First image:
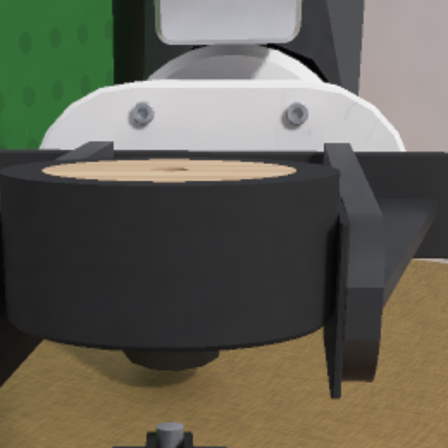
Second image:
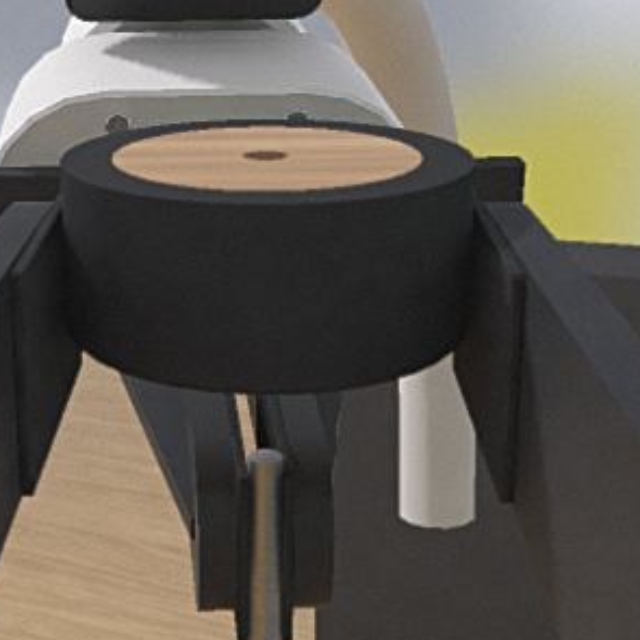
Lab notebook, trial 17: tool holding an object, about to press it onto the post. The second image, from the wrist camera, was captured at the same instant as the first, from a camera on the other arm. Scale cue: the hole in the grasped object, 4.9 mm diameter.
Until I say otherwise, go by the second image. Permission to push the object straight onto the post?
Yes. It's lined up and straight, so guide it straight on.
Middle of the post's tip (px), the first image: (169, 426)
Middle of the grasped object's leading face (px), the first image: (169, 315)
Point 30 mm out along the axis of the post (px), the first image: (169, 205)
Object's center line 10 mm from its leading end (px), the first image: (169, 240)
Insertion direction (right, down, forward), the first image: [0.00, 0.93, 0.37]
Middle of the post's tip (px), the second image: (265, 456)
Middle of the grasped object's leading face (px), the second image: (265, 325)
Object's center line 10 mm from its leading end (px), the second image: (265, 237)
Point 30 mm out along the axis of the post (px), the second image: (265, 196)
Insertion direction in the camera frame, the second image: [0.01, 0.96, 0.28]
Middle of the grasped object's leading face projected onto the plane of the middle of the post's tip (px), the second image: (265, 456)
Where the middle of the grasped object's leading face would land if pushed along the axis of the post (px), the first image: (169, 426)
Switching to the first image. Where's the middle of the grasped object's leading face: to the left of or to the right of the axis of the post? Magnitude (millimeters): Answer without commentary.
0 mm
